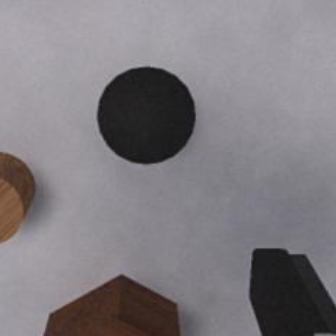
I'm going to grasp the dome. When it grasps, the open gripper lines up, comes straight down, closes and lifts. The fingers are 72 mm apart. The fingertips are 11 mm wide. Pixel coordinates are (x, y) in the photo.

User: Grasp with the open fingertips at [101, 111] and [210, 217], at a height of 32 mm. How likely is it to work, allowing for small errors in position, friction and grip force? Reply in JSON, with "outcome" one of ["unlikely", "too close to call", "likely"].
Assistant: {"outcome": "unlikely"}
